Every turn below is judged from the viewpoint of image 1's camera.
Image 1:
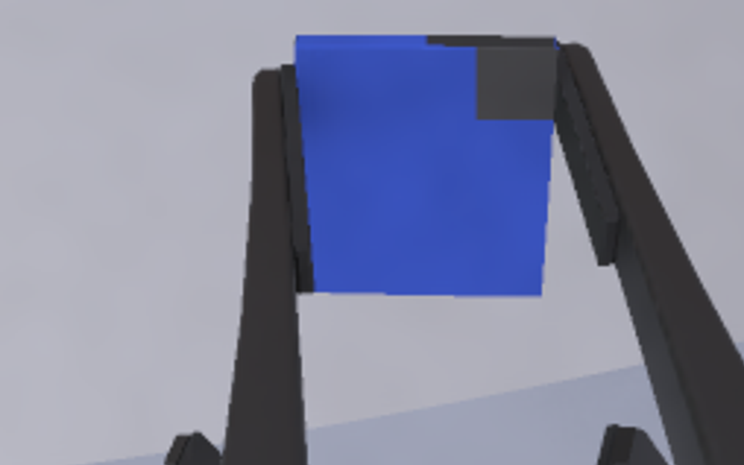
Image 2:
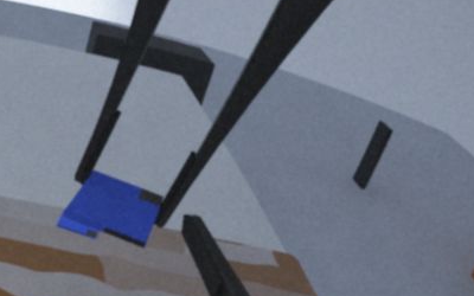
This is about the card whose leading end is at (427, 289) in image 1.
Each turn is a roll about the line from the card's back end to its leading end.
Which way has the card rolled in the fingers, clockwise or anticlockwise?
Clockwise
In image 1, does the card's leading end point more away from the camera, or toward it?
Away
